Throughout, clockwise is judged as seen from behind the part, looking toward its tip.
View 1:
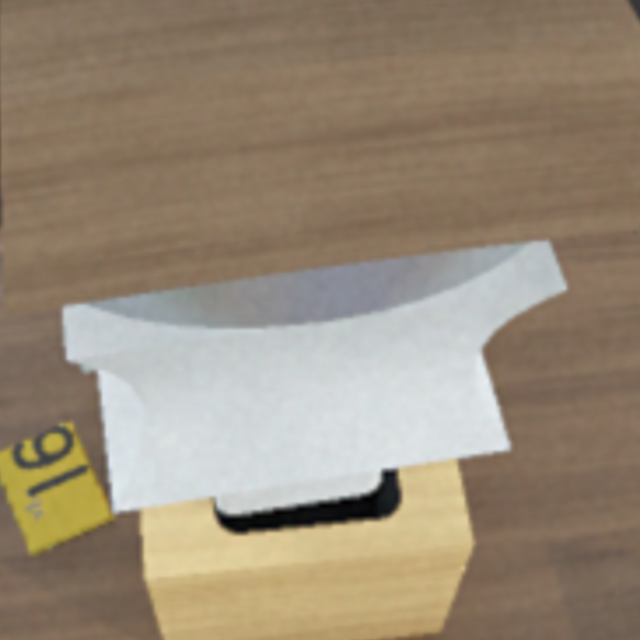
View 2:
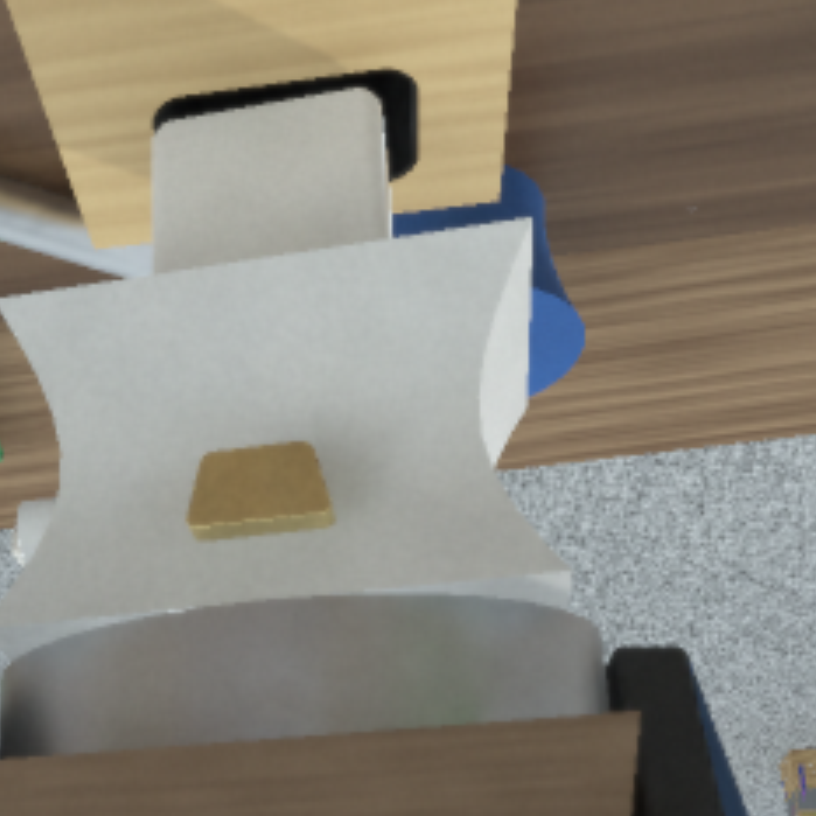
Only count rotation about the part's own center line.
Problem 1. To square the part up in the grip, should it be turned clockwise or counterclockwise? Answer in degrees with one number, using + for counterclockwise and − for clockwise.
-10
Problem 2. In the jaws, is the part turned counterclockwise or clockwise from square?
counterclockwise
